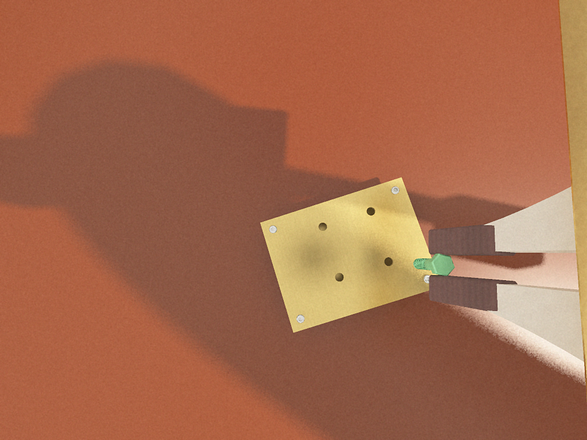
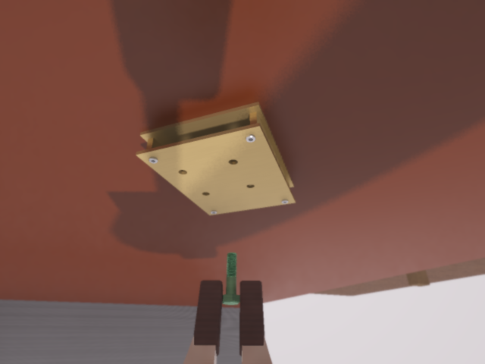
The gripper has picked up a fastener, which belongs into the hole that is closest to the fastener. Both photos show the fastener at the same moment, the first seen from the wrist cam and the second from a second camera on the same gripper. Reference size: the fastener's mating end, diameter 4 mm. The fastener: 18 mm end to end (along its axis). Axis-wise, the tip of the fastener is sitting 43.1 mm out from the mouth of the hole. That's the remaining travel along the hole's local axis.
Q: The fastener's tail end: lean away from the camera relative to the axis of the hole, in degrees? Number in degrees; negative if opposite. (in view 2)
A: -4
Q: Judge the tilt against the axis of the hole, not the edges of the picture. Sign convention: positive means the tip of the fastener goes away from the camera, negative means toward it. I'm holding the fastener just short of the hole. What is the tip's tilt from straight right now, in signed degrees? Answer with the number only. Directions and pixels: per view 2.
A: 4
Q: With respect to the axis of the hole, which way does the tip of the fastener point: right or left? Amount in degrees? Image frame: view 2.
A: 1° right
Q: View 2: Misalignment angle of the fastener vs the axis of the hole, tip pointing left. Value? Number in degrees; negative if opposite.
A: -1
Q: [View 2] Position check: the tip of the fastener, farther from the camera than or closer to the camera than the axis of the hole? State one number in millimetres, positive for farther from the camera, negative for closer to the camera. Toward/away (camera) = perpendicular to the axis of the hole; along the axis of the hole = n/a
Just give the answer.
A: 0
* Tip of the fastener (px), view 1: [418, 263]
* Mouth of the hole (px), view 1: [388, 261]
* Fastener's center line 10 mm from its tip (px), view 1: [431, 264]
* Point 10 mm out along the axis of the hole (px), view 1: [394, 262]
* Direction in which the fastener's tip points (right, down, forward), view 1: [-0.01, 0.13, 0.99]
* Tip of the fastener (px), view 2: [232, 253]
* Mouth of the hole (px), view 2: [233, 162]
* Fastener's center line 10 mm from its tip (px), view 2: [231, 279]
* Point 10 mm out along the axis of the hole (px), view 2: [233, 180]
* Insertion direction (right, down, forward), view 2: [-0.01, -0.88, 0.48]
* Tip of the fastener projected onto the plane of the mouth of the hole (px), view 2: [232, 162]
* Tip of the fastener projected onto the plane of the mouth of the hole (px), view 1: [388, 261]
